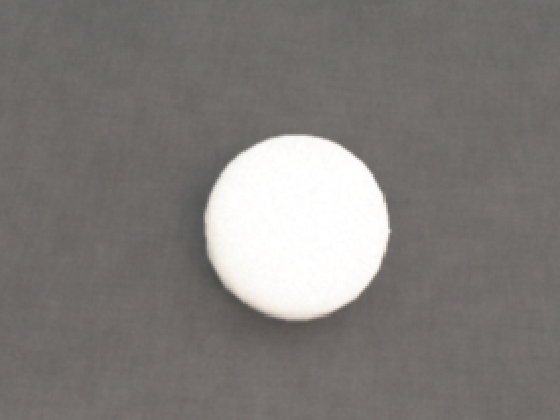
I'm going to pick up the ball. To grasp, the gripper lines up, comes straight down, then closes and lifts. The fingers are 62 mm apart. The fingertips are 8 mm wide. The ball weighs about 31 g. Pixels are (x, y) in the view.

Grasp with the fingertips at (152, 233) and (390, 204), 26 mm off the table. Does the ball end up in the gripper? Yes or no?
Yes
